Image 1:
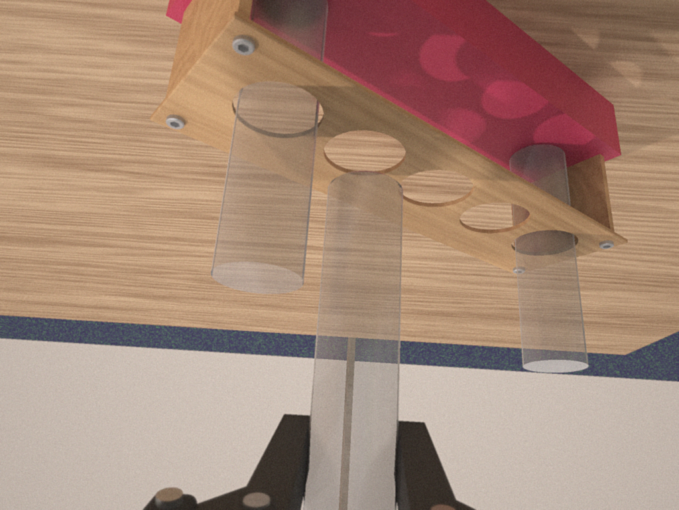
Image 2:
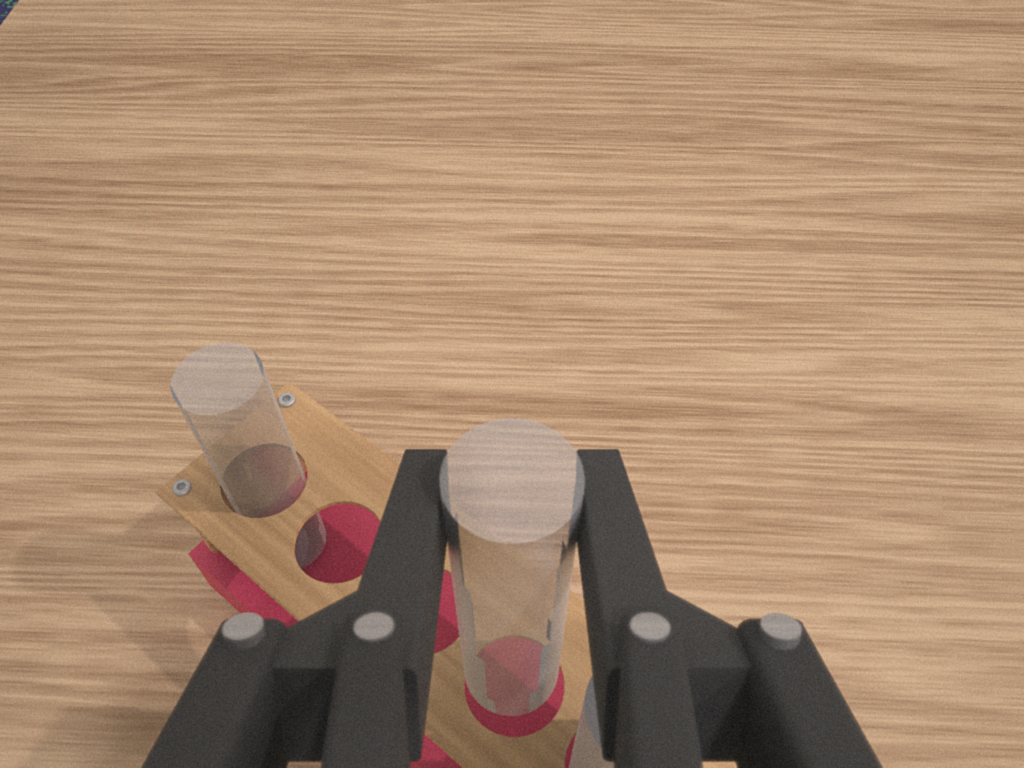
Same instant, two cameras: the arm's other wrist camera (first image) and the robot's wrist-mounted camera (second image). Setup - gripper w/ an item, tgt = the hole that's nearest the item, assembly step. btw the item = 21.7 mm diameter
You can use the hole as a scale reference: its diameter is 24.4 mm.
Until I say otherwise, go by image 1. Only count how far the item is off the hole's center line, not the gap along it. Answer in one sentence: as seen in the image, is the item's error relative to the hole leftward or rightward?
Its error is rightward.
